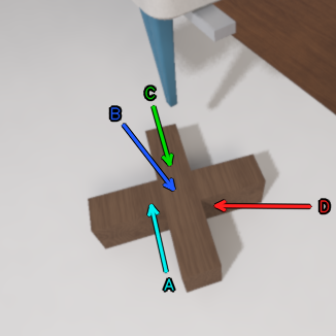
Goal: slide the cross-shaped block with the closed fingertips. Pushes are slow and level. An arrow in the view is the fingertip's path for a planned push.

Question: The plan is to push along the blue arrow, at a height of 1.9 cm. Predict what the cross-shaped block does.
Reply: It slides, and turns clockwise by about 10° (seen from above).
